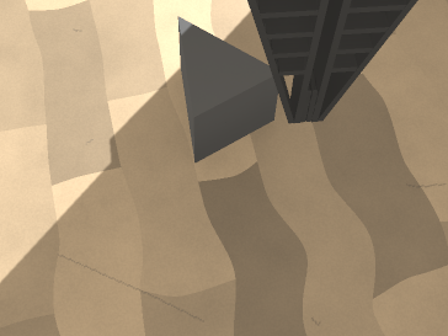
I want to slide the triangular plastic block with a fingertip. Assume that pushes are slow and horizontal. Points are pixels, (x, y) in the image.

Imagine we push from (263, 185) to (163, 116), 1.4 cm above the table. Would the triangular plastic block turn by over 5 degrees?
Yes.
